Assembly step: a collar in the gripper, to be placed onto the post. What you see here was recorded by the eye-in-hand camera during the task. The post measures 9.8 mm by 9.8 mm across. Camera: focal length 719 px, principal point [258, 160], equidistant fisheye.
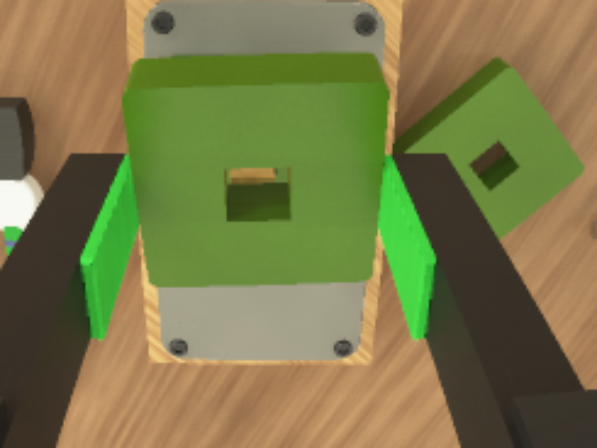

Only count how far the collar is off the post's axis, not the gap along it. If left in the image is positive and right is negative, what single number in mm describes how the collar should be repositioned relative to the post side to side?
+1 mm
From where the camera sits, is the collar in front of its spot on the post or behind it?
in front
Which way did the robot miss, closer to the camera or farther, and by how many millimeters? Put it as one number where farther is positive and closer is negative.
-15 mm
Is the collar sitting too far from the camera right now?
No
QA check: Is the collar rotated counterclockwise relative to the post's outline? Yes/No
Yes
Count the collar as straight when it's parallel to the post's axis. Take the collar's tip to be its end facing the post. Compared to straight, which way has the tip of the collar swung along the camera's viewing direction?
Toward the camera
